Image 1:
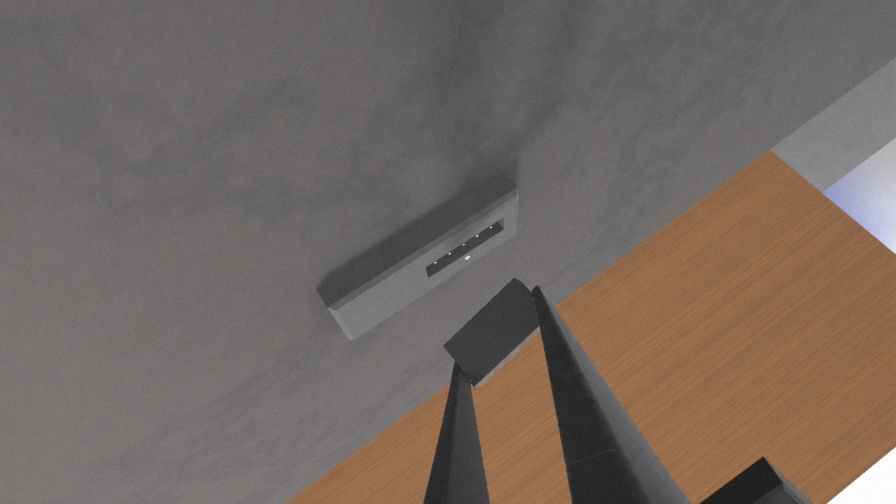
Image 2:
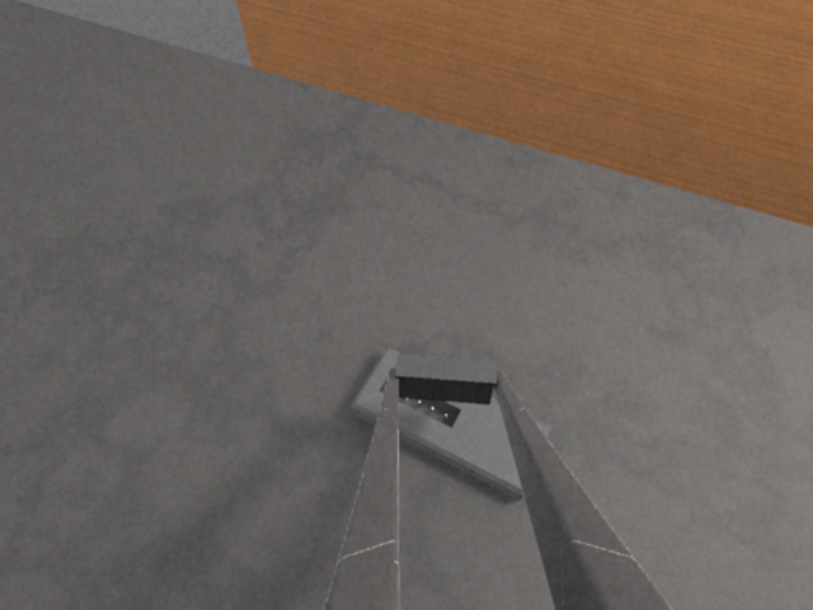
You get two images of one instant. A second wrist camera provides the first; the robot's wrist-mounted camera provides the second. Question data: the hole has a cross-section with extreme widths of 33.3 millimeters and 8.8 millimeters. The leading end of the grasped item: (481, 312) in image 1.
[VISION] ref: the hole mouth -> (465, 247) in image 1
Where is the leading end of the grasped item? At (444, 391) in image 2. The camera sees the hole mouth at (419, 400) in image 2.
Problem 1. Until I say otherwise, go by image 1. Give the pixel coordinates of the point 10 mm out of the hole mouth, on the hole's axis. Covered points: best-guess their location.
(482, 268)
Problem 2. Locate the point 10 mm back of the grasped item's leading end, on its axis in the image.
(501, 335)
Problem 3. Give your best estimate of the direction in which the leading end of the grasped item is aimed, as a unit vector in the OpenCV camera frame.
[-0.63, -0.70, 0.34]
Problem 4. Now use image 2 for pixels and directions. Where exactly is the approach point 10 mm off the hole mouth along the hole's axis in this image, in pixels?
(420, 391)
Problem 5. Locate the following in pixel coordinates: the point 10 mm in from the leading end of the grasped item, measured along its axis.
(445, 377)
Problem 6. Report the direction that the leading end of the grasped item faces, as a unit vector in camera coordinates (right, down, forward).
[0.04, 0.59, 0.80]
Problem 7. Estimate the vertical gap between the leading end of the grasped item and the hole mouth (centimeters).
2.38
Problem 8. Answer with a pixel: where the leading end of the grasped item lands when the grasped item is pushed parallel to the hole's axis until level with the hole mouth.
(440, 413)
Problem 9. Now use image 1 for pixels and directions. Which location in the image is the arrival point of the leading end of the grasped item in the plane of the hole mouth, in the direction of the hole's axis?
(442, 261)
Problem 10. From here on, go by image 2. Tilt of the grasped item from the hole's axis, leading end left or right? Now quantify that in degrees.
3° right
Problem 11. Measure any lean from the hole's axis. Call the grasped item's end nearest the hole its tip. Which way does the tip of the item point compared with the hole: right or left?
Right
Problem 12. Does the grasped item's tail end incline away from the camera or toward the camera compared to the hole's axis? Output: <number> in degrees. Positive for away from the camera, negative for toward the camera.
6
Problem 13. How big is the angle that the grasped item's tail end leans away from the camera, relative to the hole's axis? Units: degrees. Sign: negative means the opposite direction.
6
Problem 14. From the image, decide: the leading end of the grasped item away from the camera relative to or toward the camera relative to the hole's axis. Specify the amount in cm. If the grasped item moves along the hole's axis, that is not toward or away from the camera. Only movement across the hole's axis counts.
0.43 cm toward
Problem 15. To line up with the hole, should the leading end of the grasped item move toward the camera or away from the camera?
Away
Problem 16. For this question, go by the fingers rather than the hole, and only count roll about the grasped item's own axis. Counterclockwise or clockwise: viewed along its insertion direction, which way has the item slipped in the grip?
It has slipped clockwise in the grip.
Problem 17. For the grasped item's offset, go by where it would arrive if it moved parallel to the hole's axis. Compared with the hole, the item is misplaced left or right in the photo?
Right
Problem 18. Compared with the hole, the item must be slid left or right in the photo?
Left
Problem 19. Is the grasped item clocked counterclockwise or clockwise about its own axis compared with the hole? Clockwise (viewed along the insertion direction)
Counterclockwise
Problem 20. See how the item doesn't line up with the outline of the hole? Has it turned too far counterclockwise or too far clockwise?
counterclockwise
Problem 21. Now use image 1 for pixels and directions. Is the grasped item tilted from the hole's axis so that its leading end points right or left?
Left
